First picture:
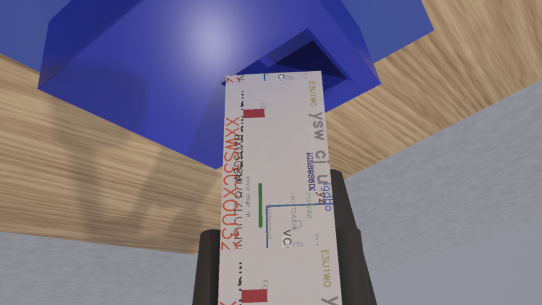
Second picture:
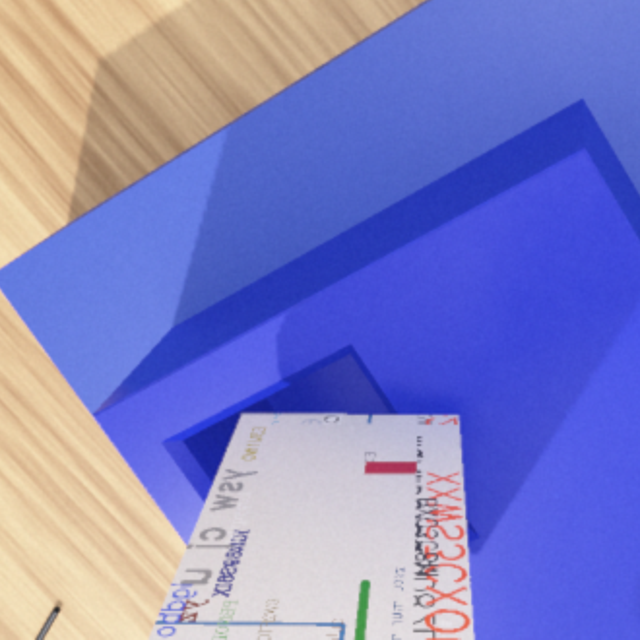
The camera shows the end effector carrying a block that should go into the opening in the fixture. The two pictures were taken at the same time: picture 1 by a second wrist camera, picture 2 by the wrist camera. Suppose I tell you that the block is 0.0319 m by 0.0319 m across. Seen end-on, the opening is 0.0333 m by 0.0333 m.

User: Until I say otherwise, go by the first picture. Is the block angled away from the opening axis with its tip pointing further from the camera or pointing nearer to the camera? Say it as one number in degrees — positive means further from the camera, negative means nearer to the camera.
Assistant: -4

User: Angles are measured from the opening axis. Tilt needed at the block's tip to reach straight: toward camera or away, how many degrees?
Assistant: Away, 4°

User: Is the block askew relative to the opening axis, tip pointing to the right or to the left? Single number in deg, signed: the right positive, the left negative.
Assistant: 9

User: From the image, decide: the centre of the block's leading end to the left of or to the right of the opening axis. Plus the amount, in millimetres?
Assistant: left, 7 mm

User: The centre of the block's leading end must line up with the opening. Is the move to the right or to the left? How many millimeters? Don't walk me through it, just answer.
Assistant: right, 7 mm

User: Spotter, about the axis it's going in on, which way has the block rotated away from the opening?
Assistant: Clockwise
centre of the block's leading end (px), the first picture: [275, 99]
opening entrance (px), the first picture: [290, 83]
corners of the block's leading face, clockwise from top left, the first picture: [226, 74], [321, 70], [316, 119], [238, 122]
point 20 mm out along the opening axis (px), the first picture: [301, 126]
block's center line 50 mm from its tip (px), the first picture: [279, 231]
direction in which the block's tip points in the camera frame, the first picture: [-0.03, -0.91, 0.42]
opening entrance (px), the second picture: [317, 489]
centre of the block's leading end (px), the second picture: [352, 511]
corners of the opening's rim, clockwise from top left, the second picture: [177, 447], [347, 360], [462, 532], [291, 606]
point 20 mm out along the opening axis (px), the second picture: [281, 574]
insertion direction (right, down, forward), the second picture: [0.16, -0.28, 0.95]
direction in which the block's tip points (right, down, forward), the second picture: [0.02, -0.21, 0.98]
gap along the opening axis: 6 mm
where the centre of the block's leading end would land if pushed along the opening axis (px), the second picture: [360, 489]
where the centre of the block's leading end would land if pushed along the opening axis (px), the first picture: [273, 87]
